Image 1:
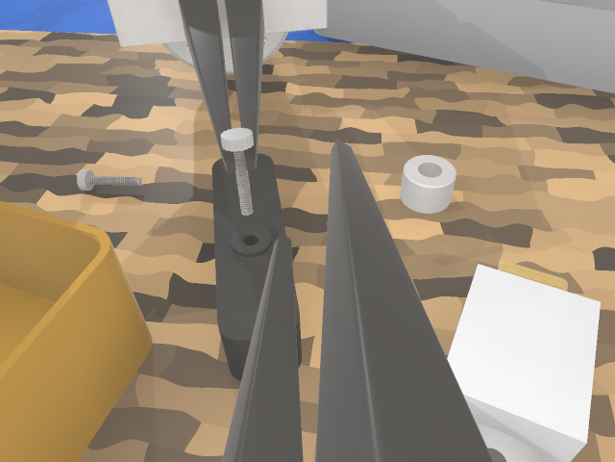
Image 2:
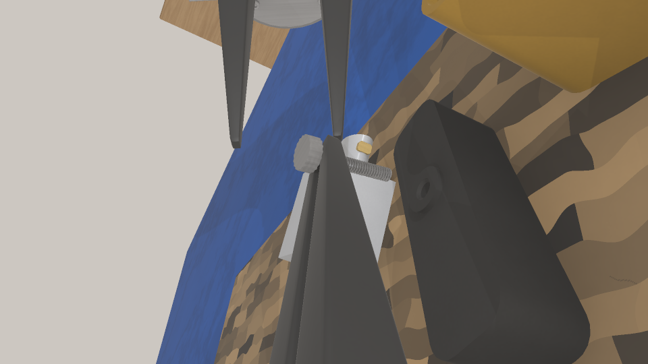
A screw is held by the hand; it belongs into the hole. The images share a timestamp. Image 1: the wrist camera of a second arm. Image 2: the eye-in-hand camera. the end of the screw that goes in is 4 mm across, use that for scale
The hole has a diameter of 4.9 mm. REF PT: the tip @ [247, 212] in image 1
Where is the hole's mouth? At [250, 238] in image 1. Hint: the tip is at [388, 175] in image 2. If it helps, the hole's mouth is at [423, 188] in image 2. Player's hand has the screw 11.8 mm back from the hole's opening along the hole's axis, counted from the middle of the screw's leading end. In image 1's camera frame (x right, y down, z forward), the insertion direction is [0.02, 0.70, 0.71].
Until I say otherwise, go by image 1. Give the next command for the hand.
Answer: Swing the screw's tail end 12.5° toward the camera, pivoting on its tip. Then slide it straight in.

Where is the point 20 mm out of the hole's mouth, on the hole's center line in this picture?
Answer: [244, 194]

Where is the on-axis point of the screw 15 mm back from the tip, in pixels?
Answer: [241, 171]

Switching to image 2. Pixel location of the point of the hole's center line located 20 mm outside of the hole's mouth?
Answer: [362, 163]

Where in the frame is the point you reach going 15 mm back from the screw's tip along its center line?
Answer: [342, 163]

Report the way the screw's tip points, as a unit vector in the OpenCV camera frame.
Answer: [0.87, 0.21, 0.44]

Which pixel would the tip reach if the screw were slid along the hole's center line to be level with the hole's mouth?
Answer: [423, 189]

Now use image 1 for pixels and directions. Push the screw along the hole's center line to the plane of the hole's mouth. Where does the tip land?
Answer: [250, 237]
